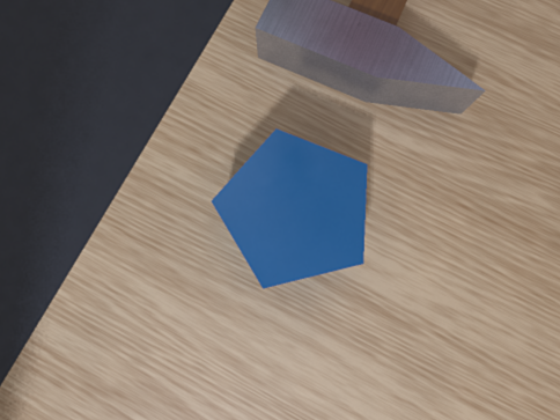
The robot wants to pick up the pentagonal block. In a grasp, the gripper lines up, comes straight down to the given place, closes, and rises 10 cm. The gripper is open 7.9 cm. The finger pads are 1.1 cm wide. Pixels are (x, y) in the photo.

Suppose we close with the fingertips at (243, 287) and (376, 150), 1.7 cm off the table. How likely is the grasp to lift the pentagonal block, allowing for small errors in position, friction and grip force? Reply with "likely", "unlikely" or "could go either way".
likely
